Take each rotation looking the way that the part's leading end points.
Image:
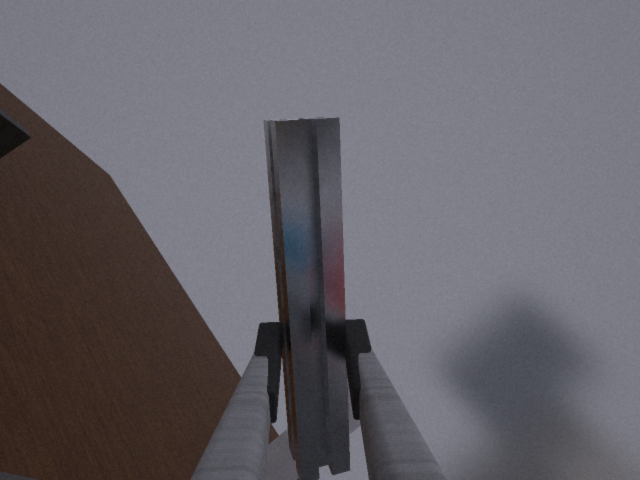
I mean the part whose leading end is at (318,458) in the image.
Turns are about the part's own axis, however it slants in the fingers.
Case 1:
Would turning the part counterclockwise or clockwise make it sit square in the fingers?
Clockwise
